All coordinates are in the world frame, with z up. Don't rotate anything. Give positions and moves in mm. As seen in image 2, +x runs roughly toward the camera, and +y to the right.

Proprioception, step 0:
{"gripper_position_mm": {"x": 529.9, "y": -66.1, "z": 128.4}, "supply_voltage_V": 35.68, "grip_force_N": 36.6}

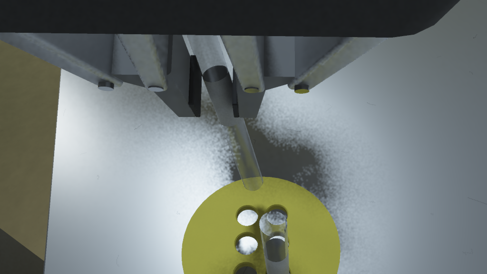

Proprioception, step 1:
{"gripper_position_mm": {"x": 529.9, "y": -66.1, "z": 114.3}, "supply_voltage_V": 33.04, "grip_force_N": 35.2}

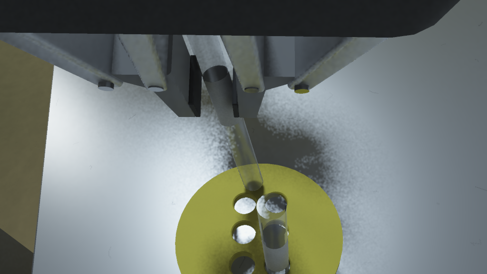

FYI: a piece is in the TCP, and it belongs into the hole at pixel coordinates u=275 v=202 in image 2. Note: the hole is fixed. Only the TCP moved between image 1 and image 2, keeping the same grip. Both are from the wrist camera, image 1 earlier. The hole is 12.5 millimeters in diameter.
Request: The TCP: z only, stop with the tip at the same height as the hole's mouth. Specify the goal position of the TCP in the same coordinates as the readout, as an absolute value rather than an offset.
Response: {"x": 529.9, "y": -66.1, "z": 111.6}
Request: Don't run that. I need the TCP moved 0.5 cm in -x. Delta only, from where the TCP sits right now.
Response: {"x": -5.0, "y": 0.0, "z": 0.0}
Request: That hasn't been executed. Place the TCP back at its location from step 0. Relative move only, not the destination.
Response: {"x": 0.0, "y": 0.0, "z": 14.1}
